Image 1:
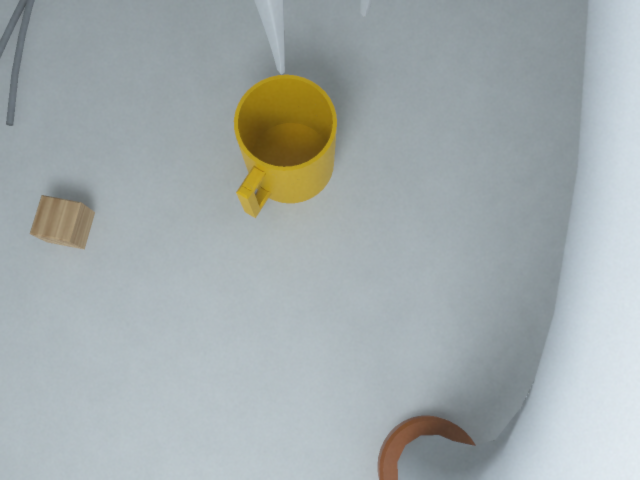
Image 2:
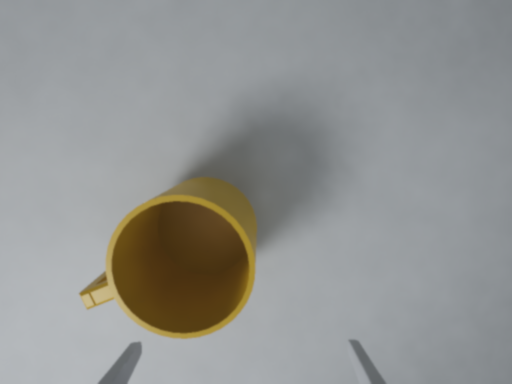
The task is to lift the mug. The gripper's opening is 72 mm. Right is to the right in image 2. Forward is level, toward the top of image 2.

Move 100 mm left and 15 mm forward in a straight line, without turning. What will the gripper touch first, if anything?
Nothing
